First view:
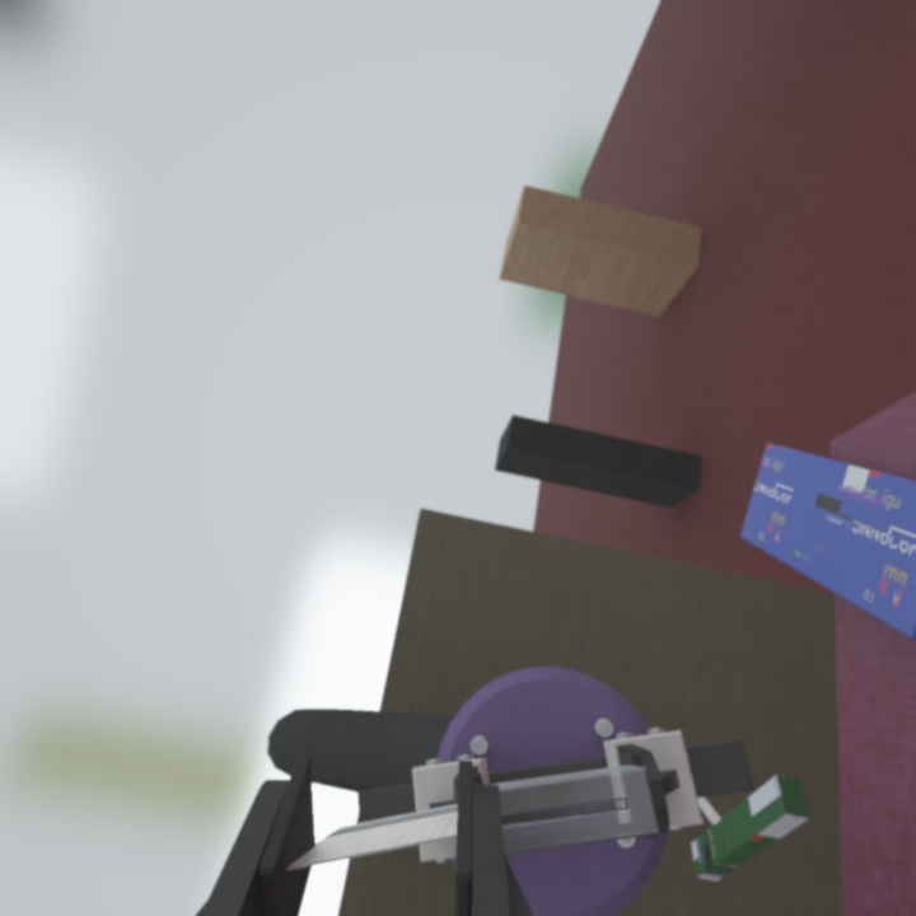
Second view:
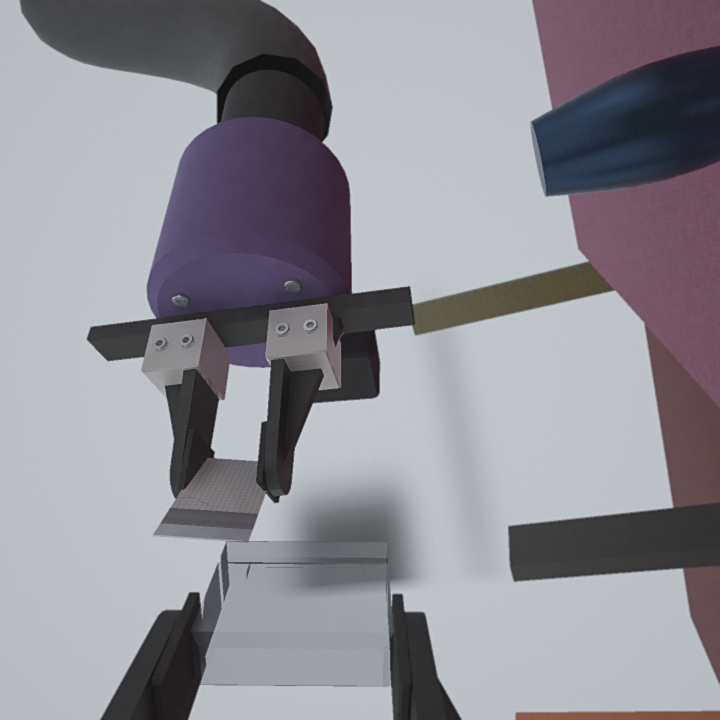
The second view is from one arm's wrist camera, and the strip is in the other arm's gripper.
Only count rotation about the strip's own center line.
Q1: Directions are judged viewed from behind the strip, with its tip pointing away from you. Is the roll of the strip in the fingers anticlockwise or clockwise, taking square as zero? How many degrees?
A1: anticlockwise, 12 deg
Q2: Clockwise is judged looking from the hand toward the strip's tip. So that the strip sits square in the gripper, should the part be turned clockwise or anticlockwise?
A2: clockwise
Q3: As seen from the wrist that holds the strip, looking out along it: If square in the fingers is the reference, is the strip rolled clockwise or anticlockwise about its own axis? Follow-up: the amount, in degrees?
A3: anticlockwise, 12 deg
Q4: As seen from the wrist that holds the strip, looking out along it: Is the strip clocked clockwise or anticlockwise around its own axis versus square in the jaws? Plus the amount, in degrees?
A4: anticlockwise, 12 deg
